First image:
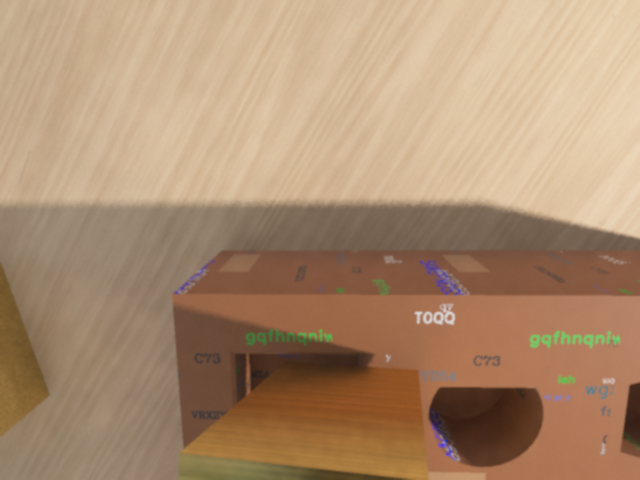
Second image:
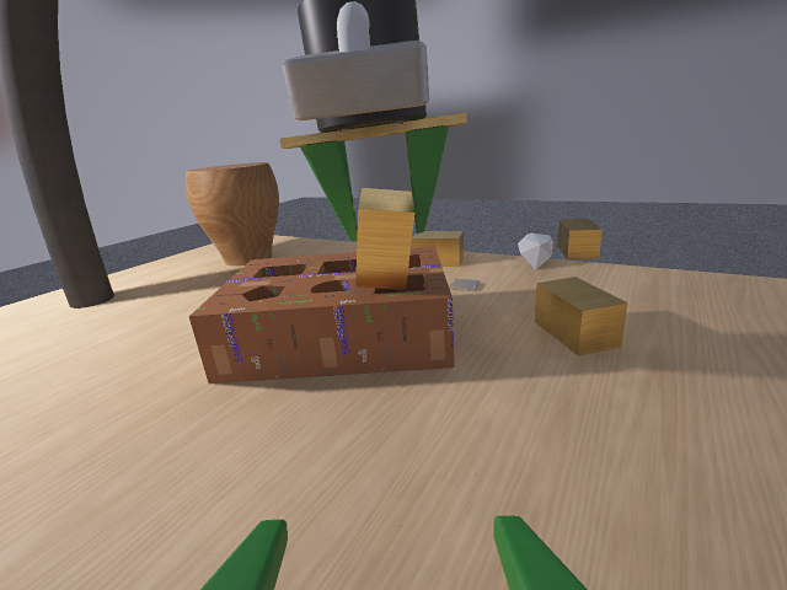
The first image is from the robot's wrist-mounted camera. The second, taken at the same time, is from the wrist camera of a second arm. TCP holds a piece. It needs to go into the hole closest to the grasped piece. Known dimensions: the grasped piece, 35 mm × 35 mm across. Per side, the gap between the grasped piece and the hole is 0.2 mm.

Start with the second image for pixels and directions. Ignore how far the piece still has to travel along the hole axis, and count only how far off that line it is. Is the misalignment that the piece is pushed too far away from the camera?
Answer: Yes
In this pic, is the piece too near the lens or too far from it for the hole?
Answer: Too far
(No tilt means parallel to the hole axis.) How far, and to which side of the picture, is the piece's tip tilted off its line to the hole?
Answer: 9° to the left
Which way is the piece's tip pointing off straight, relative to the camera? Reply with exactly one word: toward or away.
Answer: away
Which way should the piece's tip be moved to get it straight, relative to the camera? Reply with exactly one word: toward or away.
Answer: toward
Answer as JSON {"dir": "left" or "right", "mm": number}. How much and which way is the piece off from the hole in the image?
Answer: {"dir": "left", "mm": 13.7}
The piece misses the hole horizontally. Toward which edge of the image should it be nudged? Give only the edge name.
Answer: right
